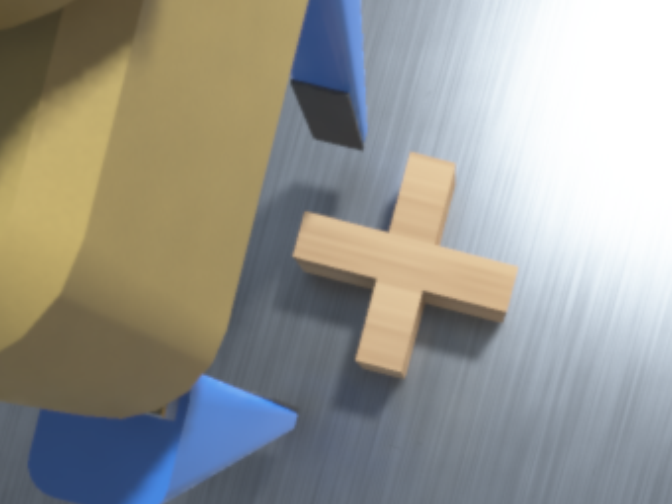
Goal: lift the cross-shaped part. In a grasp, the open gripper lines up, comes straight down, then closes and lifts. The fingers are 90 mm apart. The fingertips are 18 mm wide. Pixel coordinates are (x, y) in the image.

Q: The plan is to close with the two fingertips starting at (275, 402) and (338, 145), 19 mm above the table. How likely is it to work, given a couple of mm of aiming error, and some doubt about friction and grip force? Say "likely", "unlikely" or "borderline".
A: borderline
